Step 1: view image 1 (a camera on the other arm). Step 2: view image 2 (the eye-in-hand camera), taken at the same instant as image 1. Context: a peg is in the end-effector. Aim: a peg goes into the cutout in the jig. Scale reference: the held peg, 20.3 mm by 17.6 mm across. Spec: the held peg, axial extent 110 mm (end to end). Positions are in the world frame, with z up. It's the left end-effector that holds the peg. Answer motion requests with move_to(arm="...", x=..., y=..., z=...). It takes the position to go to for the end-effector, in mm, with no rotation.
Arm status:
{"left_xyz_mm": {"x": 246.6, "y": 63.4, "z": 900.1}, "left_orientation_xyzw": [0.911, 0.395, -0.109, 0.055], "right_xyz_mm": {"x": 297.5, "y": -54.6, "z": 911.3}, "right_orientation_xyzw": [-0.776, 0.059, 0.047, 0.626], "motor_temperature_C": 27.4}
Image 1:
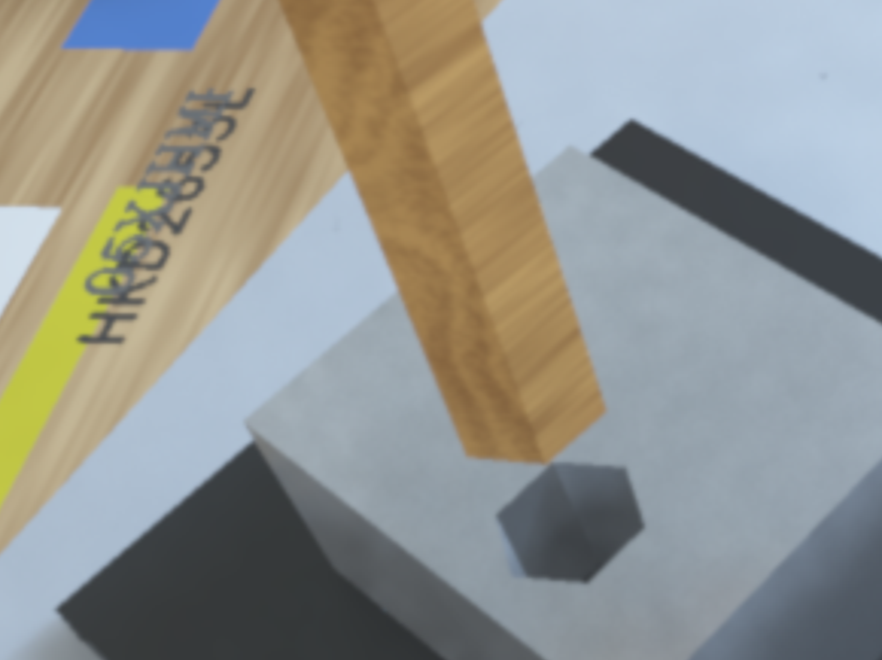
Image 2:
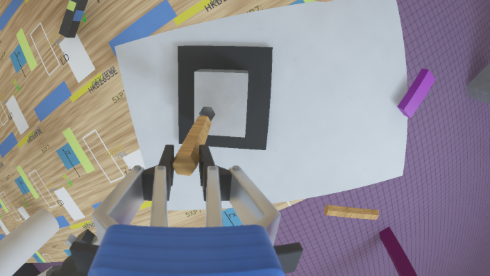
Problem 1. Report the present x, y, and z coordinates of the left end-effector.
{"x": 246.6, "y": 63.4, "z": 900.1}
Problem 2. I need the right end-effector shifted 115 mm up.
move_to(arm="right", x=297.5, y=-54.6, z=1026.3)
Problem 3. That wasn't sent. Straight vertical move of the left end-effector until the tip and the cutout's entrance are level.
move_to(arm="left", x=246.6, y=63.4, z=872.9)
